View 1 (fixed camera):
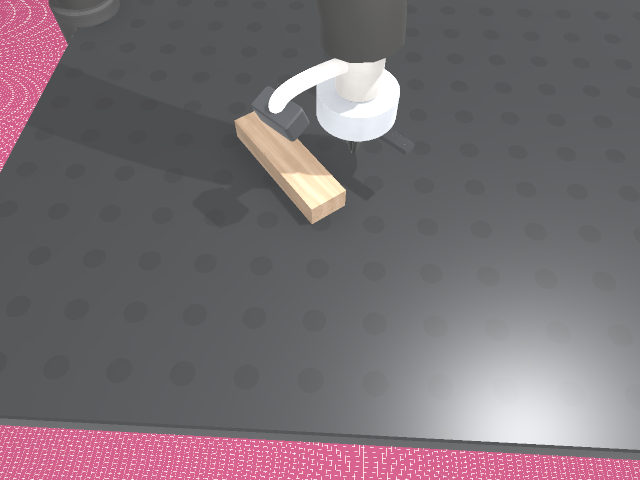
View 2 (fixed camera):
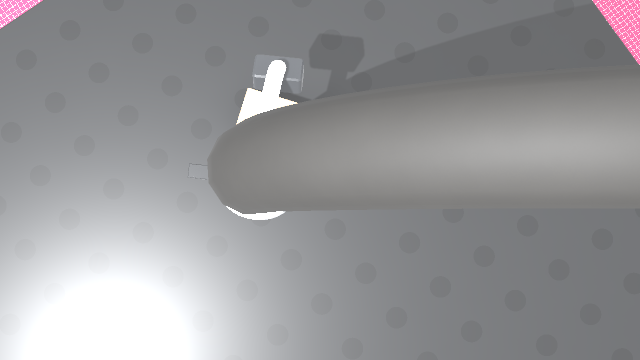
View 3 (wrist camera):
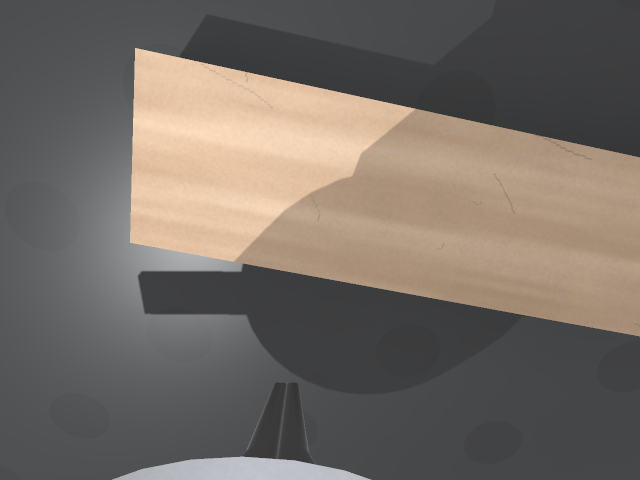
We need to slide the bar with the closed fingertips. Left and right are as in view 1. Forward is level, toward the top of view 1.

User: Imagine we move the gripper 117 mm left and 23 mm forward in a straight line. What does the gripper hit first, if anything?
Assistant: The bar
